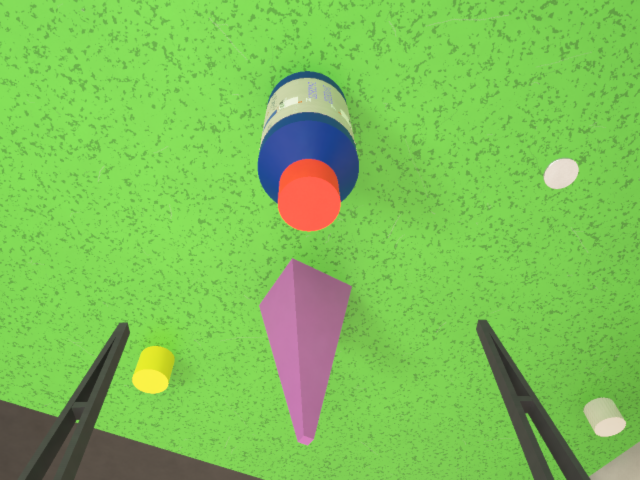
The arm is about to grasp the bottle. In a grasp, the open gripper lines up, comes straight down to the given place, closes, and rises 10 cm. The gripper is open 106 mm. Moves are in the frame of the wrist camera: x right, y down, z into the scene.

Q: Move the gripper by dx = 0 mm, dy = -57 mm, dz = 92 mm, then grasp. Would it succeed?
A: Yes

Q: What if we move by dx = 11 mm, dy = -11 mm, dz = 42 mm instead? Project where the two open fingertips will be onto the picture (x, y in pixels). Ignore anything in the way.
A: (196, 280) and (471, 278)

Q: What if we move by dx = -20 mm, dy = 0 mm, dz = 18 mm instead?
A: (87, 318) and (401, 316)
